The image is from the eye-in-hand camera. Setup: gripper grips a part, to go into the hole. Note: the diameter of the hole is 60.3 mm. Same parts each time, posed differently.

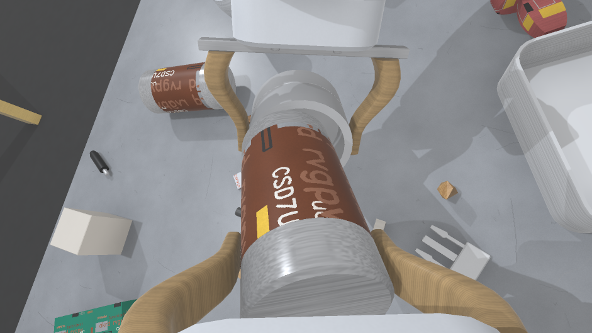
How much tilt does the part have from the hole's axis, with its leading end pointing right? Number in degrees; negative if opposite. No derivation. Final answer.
-5.9
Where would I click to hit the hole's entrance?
(299, 148)
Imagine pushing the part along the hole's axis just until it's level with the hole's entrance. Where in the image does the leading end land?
(286, 145)

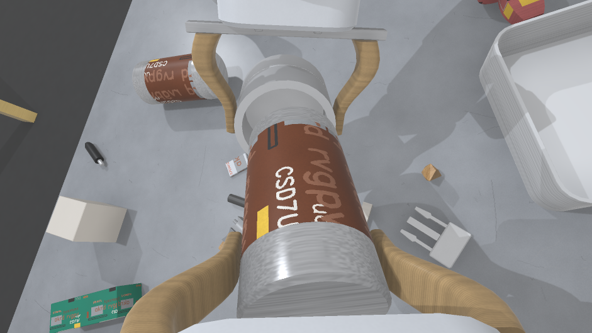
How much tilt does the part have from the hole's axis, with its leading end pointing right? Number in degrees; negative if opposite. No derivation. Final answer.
-1.8
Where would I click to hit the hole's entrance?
(285, 128)
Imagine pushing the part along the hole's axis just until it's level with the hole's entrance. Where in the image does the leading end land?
(292, 128)

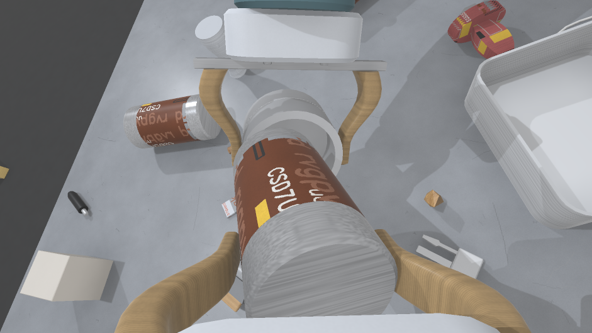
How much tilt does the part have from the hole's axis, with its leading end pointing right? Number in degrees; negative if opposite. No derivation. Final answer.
-6.1
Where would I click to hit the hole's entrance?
(292, 159)
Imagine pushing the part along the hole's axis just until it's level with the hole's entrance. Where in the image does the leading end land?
(275, 163)

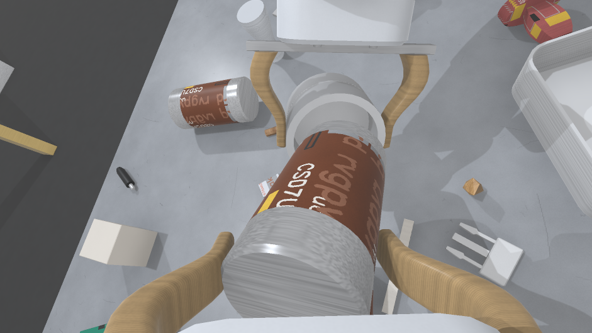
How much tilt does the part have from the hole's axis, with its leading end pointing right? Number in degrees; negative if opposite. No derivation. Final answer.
18.6
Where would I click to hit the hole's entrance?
(335, 141)
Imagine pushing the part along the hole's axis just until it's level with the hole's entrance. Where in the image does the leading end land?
(336, 144)

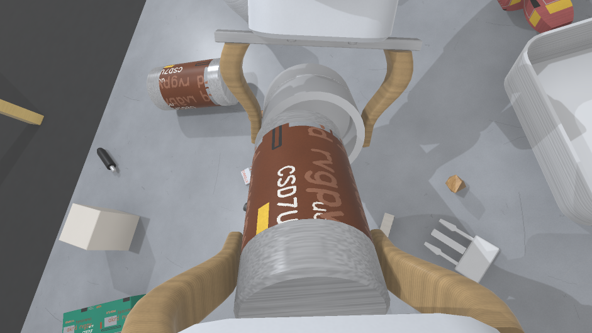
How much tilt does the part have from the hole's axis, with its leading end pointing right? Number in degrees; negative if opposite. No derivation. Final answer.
0.0
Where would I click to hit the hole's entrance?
(312, 140)
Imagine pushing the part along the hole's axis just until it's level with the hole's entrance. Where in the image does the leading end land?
(298, 140)

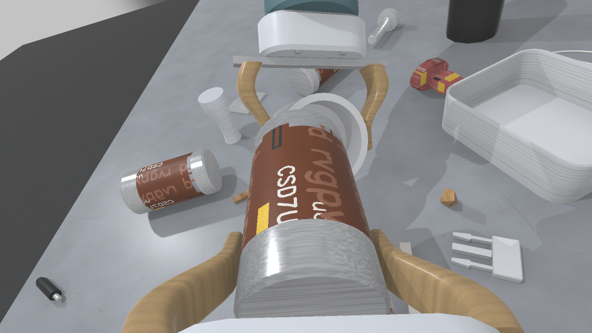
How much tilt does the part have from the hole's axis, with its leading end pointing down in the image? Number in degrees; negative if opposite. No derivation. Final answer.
-33.4
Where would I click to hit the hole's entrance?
(324, 142)
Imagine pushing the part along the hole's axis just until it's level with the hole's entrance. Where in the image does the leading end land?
(291, 146)

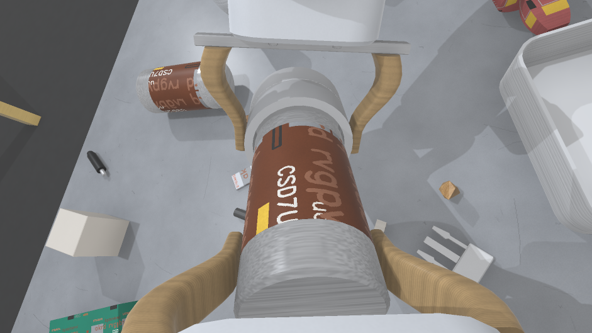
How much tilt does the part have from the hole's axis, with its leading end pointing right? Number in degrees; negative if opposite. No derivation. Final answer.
0.0
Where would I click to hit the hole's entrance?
(298, 147)
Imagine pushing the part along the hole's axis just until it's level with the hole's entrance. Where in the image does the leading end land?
(298, 147)

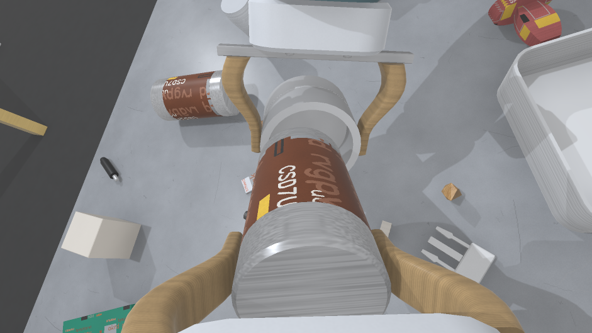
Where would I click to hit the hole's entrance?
(310, 148)
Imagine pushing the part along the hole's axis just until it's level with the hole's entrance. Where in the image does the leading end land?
(299, 156)
